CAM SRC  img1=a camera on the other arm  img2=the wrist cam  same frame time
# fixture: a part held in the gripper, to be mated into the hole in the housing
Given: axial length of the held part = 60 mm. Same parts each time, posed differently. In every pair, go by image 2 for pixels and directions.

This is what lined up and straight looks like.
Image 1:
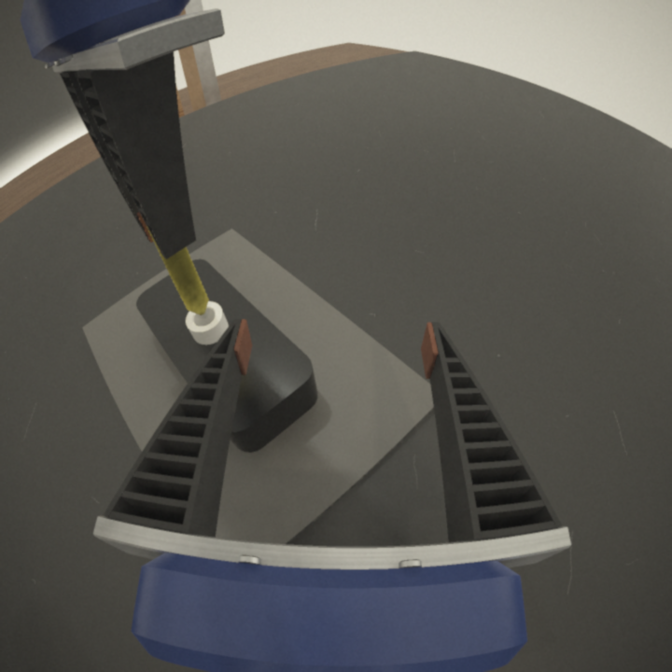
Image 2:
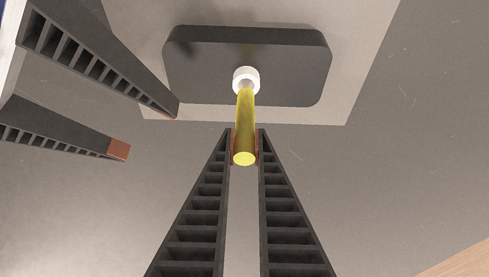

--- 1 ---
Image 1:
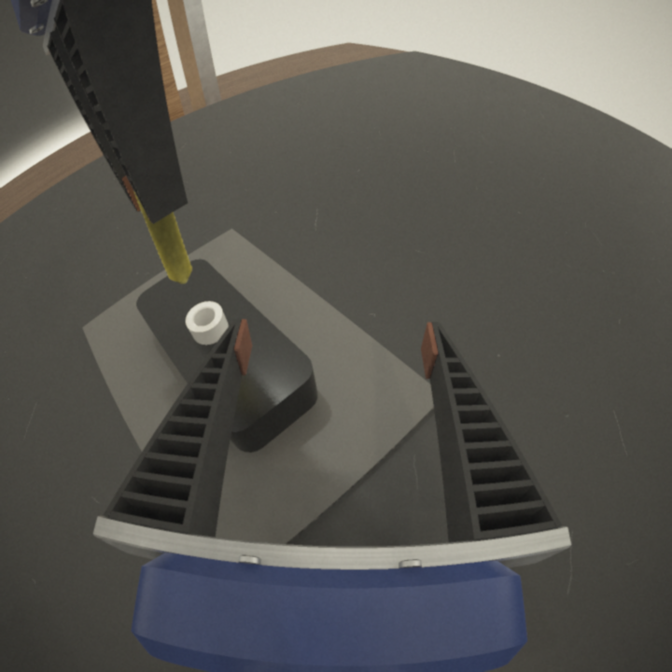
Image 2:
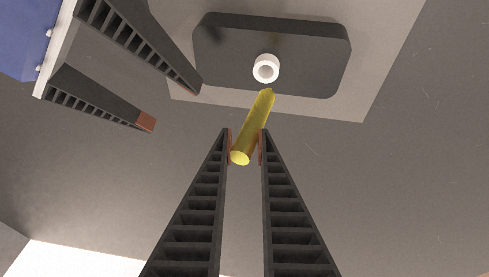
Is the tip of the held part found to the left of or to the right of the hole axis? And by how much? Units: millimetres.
Right, 5 mm
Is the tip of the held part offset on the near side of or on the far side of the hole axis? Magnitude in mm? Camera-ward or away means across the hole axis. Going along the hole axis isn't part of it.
Near side, 1 mm
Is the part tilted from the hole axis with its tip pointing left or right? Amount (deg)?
Right, 9.7°
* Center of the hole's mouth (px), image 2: [265, 72]
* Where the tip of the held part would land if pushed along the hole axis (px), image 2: [272, 72]
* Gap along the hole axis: 22 mm

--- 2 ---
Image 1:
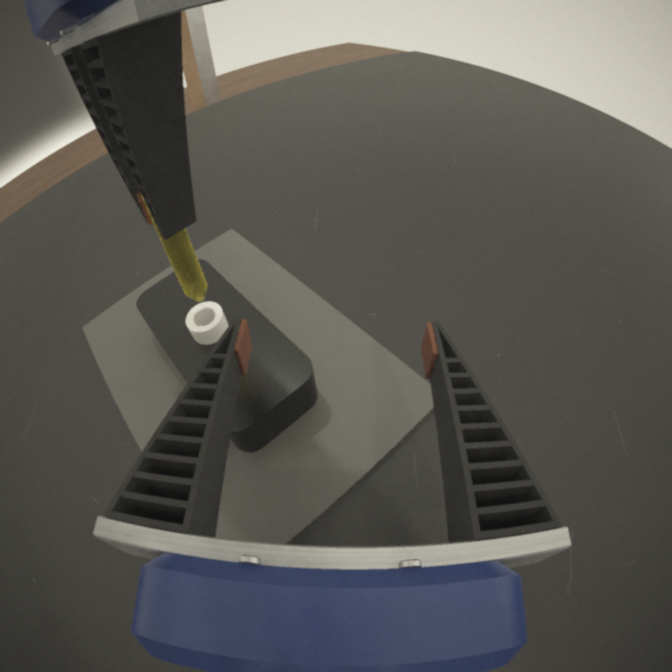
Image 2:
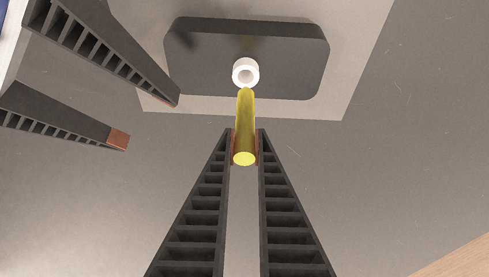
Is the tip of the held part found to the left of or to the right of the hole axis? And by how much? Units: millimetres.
0 mm
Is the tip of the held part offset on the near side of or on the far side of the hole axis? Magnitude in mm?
Far side, 2 mm
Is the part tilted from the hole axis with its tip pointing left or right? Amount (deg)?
0.0°
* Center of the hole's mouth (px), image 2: [245, 77]
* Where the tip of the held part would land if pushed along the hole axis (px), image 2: [246, 80]
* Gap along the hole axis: 10 mm

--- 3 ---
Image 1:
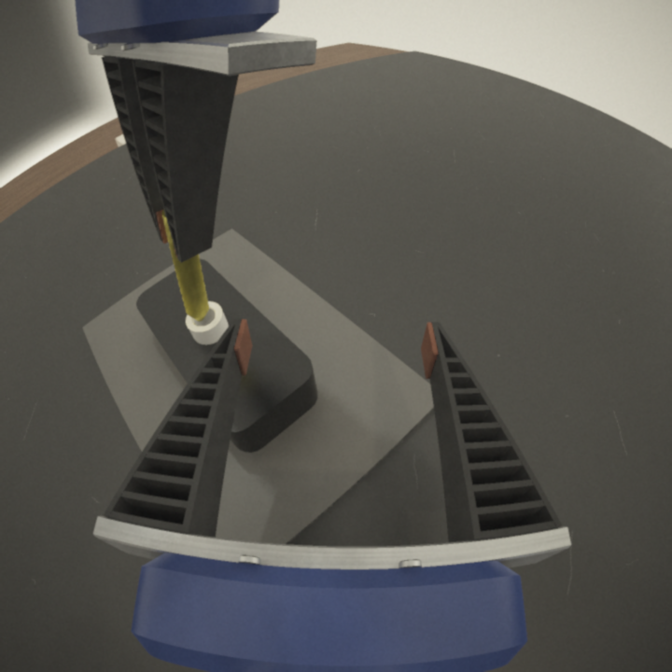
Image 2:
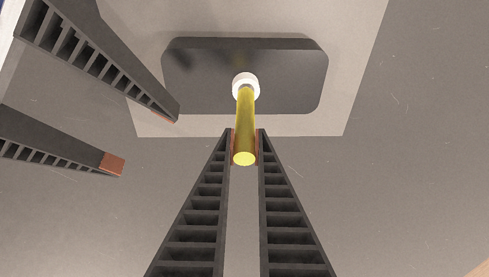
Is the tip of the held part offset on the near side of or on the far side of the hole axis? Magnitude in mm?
Near side, 2 mm
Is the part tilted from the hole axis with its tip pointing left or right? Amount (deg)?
Right, 4.4°
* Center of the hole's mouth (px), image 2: [246, 91]
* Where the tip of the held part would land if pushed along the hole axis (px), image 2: [246, 88]
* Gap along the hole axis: 0 mm

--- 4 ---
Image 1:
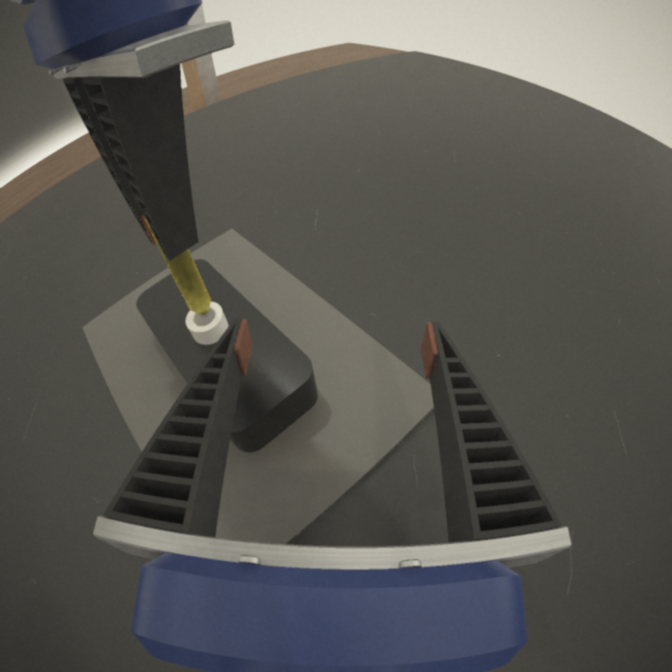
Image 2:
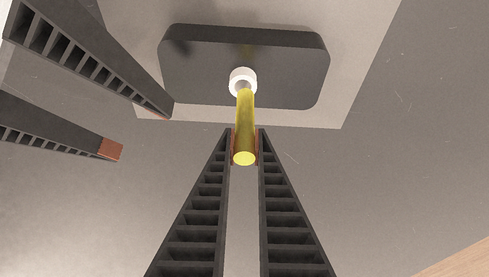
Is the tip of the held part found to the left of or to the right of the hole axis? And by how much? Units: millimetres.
Right, 2 mm
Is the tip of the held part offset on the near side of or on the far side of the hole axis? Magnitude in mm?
Far side, 2 mm
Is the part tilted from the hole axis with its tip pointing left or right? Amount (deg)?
Left, 0.2°
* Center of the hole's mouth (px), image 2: [242, 87]
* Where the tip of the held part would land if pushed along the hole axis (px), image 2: [245, 89]
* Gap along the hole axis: 0 mm

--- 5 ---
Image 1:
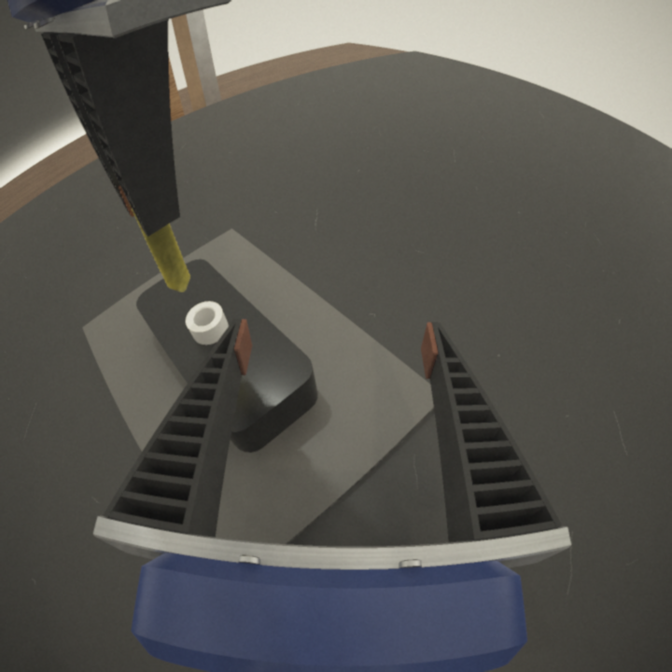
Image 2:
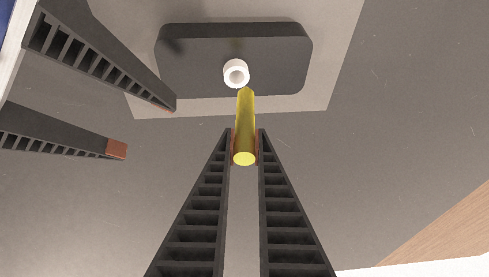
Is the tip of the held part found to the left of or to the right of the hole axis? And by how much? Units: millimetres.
Right, 5 mm
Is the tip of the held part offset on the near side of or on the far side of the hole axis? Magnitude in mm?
Near side, 2 mm
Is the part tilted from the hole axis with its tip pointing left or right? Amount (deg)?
Right, 6.9°
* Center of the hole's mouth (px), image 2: [236, 77]
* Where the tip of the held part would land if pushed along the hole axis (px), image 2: [243, 74]
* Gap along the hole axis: 18 mm
